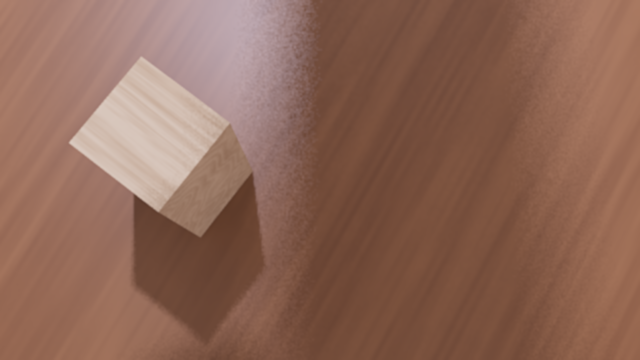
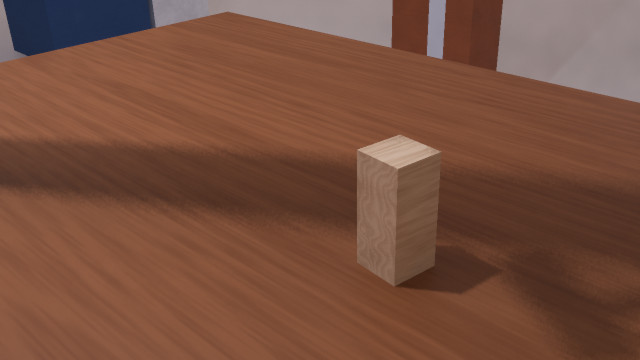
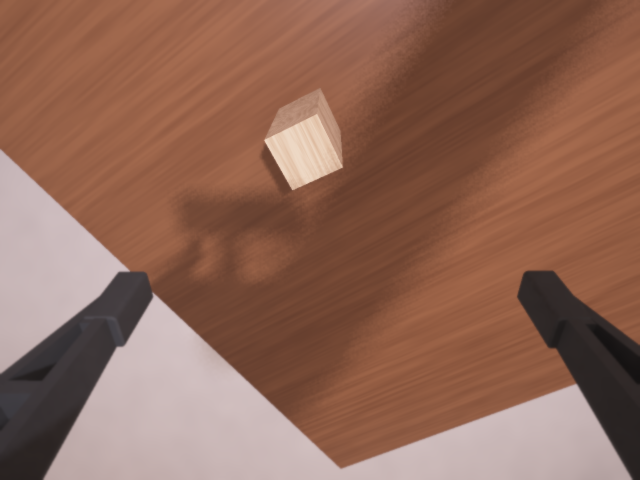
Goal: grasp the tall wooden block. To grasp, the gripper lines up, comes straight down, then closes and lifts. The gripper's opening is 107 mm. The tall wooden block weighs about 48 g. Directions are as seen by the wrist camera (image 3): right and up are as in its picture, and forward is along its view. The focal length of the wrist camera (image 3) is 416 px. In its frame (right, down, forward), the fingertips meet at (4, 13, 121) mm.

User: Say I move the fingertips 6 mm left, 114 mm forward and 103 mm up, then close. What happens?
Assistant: The fingers miss it, and close on air.

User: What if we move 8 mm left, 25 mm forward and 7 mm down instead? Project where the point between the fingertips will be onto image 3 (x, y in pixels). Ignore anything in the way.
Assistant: (307, 296)

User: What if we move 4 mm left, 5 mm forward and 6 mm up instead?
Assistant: (318, 261)
